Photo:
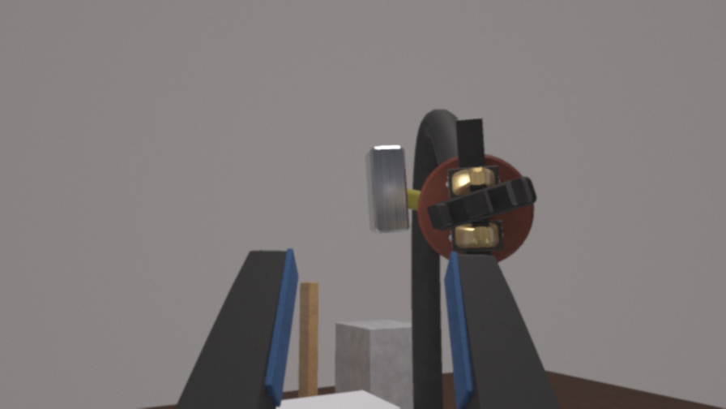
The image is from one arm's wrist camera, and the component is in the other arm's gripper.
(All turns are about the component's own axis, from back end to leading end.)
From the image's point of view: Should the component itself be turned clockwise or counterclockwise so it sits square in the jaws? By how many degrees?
clockwise, 14 degrees
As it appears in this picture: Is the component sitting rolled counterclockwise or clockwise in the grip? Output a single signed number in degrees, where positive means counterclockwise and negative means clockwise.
+14
